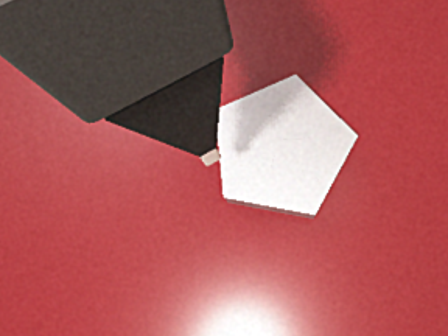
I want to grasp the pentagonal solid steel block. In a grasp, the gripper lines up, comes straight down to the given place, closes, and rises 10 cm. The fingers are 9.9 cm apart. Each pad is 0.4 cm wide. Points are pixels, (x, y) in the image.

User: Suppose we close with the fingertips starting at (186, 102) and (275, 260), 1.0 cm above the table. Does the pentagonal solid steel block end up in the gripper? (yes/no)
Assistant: no
